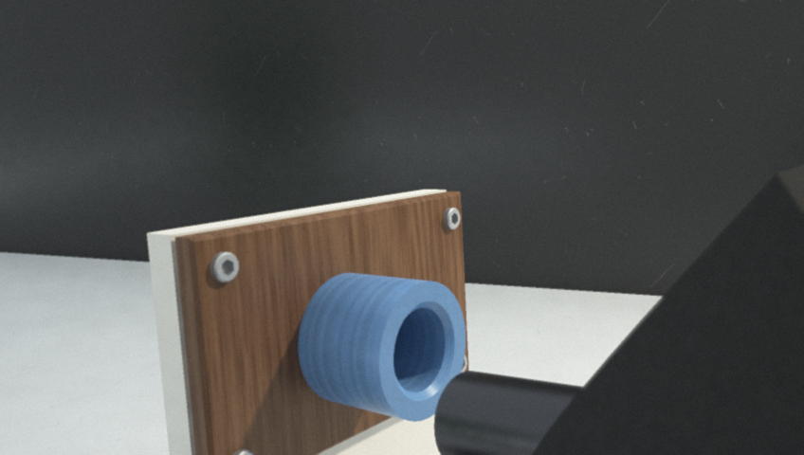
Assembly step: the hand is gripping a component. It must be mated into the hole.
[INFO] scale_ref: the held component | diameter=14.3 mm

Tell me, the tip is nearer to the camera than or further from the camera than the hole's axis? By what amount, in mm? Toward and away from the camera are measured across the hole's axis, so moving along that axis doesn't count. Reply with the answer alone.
10.7 mm nearer
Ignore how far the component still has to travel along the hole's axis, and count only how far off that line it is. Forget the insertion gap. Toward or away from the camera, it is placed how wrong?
Too much toward the camera
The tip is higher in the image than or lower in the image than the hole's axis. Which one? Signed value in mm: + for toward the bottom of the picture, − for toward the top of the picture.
9.2
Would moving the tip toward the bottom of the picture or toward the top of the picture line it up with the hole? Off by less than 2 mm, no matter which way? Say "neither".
up
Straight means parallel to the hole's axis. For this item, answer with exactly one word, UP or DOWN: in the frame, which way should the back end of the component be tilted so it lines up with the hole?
DOWN
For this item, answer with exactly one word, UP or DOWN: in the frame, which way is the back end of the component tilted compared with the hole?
UP
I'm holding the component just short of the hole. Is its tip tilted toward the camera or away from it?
Away from the camera.
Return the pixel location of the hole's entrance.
(425, 350)
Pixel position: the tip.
(467, 419)
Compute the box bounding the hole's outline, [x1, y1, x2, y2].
[398, 308, 450, 393]
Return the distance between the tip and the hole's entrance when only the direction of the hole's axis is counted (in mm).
18.0
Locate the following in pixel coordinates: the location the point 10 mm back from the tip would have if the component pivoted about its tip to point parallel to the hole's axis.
(526, 433)
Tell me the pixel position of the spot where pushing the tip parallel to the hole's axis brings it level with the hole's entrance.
(376, 397)
